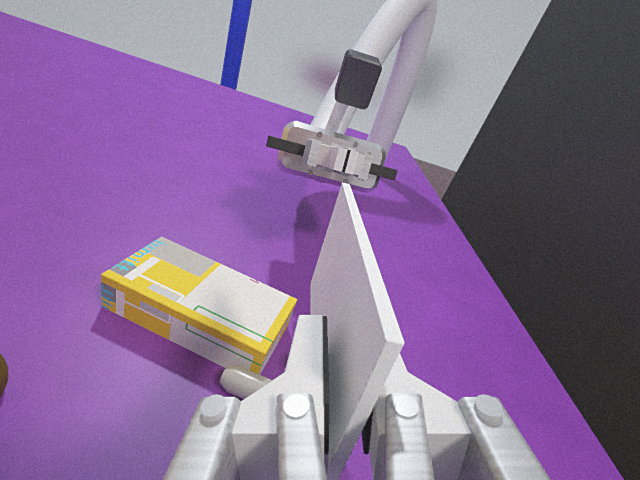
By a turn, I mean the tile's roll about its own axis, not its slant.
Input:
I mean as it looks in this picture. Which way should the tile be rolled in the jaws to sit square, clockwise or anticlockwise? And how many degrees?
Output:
16° anticlockwise
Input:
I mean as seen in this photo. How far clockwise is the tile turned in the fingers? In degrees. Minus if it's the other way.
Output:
16
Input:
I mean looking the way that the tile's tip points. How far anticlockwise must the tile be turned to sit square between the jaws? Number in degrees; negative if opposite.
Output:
16
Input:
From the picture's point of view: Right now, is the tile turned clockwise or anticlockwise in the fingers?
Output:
Clockwise
